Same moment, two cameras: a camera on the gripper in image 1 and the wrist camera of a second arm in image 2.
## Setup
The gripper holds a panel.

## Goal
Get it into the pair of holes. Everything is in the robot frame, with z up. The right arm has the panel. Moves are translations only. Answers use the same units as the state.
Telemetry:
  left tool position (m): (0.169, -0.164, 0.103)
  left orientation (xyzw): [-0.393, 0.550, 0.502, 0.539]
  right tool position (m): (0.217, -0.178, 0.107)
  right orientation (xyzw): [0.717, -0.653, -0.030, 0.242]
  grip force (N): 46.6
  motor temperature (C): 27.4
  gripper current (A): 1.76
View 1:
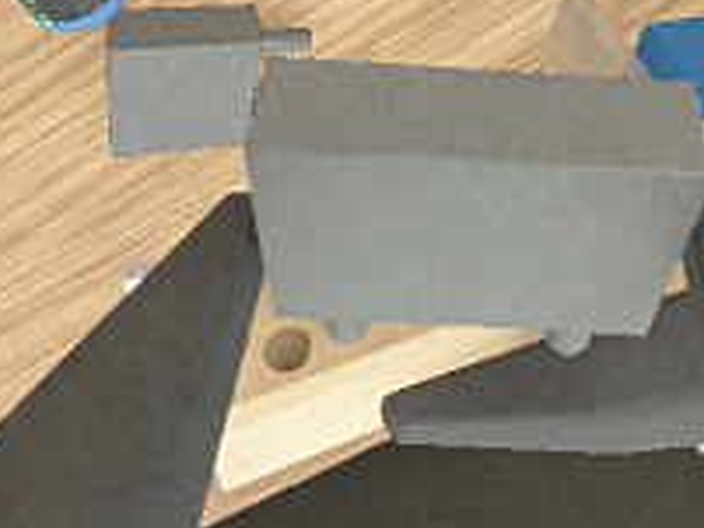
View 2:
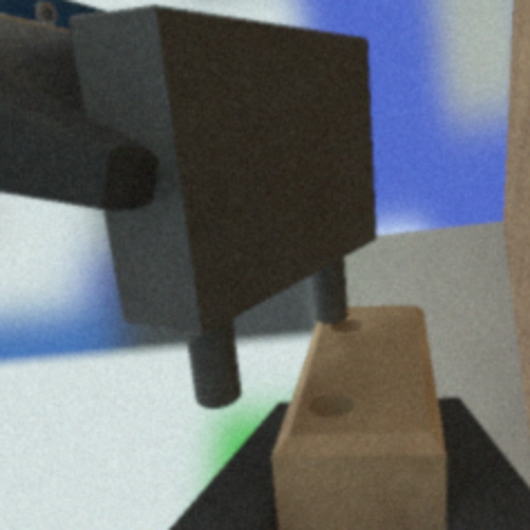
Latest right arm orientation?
[0.717, -0.653, -0.030, 0.242]
